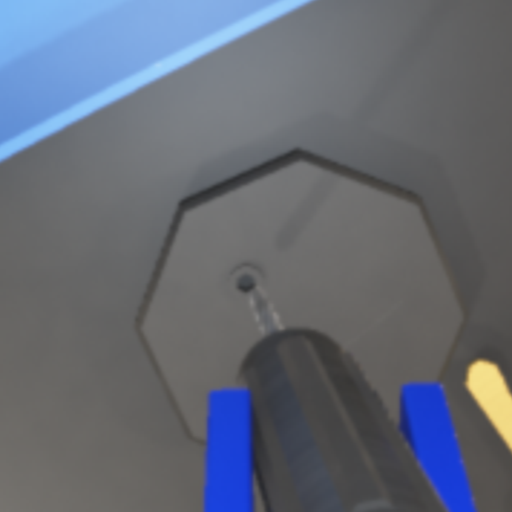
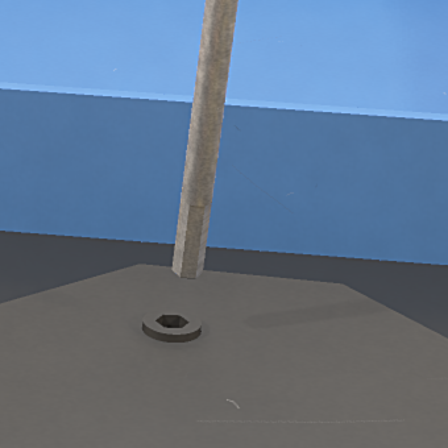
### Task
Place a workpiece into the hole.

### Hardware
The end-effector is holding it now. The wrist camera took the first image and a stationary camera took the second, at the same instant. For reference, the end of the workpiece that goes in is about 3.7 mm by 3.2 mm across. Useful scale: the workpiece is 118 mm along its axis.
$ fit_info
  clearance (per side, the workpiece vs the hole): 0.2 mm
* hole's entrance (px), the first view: (246, 283)
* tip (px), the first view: (257, 294)
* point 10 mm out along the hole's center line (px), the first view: (247, 293)
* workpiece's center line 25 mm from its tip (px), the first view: (273, 333)
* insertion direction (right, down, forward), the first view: [-0.04, -0.15, 0.99]
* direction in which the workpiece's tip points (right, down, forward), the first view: [-0.12, -0.21, 0.97]
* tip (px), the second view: (187, 272)
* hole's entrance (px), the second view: (172, 321)
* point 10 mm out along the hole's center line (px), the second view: (177, 245)
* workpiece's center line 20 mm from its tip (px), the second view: (206, 122)
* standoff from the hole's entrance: 7.3 mm
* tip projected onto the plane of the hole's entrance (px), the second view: (183, 327)
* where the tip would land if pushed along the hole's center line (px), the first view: (255, 286)
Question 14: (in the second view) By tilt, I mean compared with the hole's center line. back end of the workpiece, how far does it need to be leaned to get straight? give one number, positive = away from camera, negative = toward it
+4.9°
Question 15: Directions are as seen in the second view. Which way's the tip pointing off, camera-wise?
Away from the camera.
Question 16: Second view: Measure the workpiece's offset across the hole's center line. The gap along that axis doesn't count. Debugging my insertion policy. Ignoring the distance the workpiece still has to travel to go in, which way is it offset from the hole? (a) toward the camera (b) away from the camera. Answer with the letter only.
a
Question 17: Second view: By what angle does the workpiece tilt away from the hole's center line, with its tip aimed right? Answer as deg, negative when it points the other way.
-2.6
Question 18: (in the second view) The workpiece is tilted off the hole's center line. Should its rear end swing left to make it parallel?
yes
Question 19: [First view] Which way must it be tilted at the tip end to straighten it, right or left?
right
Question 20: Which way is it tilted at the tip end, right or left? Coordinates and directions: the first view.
left
